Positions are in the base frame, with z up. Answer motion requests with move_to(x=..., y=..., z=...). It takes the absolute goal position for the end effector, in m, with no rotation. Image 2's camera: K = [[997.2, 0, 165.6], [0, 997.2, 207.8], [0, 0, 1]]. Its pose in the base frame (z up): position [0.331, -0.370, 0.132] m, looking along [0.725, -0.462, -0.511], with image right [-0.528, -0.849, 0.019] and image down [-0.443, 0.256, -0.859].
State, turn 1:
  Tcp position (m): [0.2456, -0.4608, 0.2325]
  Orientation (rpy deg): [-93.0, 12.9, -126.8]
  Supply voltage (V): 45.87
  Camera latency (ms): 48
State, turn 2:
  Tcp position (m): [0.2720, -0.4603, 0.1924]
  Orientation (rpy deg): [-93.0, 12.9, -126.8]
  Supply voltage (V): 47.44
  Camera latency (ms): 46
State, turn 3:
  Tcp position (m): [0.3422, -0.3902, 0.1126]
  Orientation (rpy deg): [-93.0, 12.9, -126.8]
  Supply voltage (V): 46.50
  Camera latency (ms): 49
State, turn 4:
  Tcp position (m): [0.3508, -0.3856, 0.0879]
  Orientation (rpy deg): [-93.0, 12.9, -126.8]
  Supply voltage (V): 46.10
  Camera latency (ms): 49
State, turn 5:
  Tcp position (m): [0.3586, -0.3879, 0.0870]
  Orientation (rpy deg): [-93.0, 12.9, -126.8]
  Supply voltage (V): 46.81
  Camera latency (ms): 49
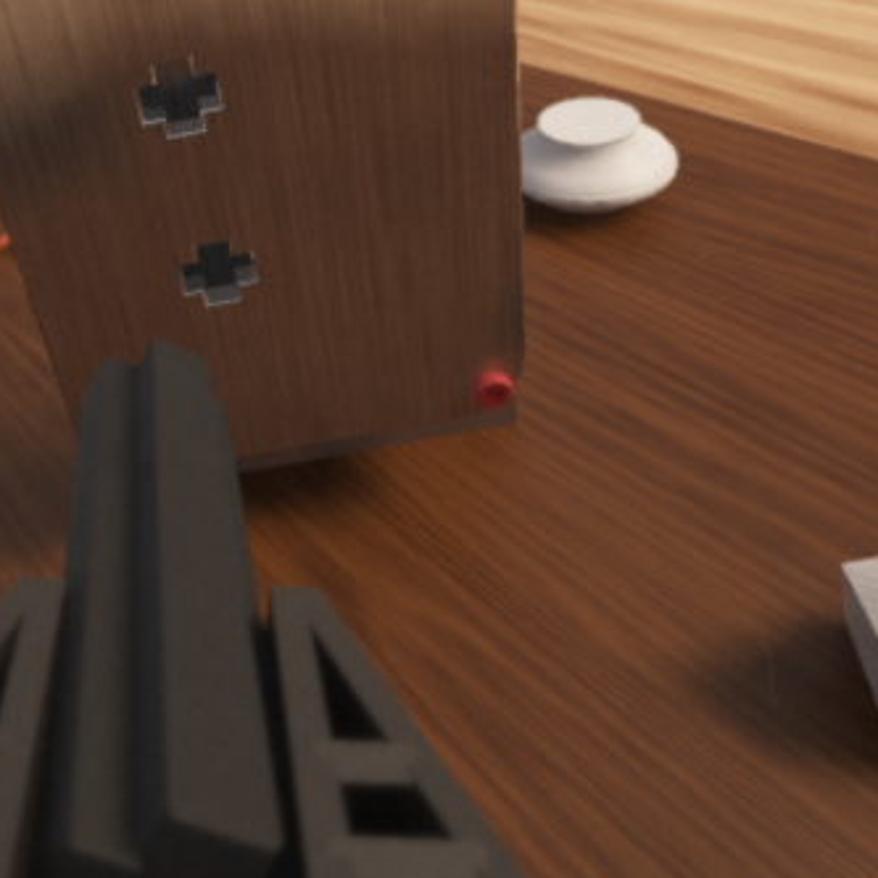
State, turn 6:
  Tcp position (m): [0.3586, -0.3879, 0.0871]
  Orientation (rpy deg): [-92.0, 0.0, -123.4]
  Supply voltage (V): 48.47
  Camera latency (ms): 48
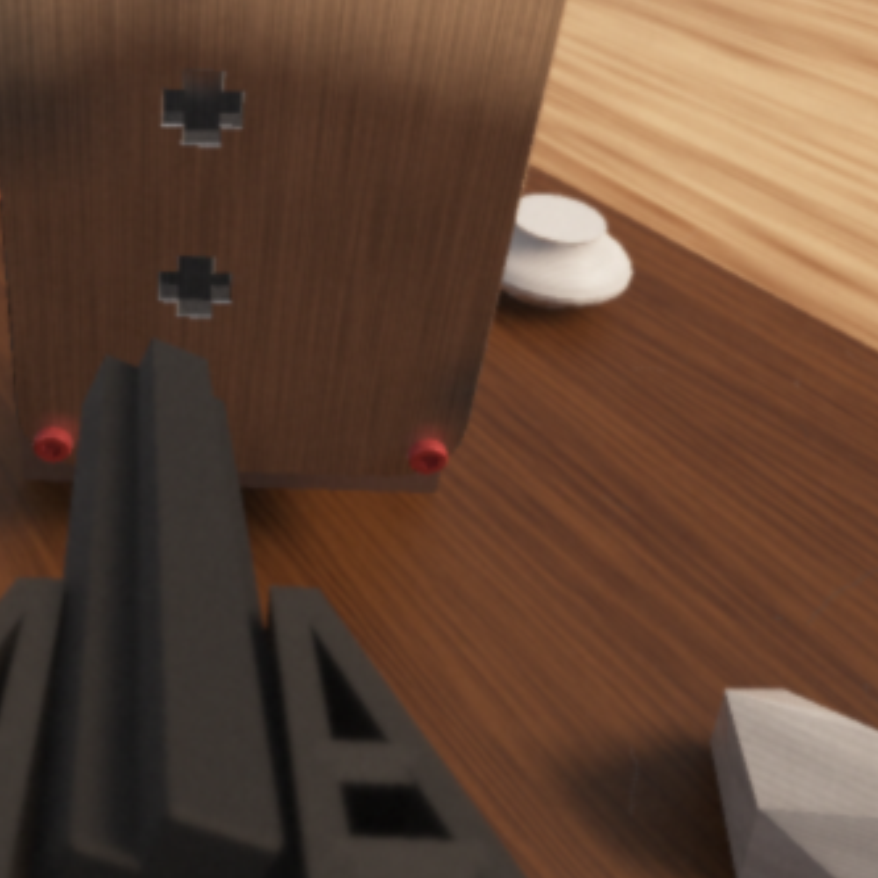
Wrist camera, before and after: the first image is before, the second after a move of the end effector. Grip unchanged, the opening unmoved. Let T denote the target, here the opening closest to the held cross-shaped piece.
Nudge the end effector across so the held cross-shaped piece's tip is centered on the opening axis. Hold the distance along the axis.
move_to(x=0.3563, y=-0.3913, z=0.0853)

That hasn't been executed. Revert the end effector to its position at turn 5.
move_to(x=0.3586, y=-0.3879, z=0.0870)
